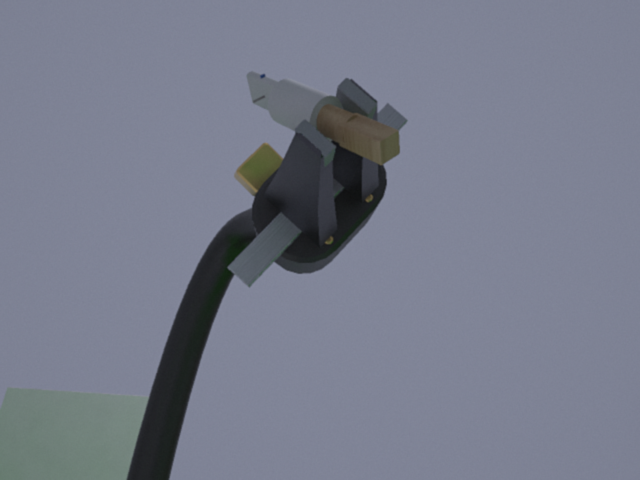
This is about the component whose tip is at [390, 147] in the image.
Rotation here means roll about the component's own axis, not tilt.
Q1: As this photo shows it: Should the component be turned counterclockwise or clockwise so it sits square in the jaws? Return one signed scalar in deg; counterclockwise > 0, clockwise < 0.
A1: 19

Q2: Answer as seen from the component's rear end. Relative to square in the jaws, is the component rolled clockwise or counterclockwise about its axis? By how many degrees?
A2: 19° counterclockwise

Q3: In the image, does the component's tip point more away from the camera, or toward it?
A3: Toward

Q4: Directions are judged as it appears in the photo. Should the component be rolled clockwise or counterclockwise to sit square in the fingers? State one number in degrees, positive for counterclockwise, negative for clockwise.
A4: 19
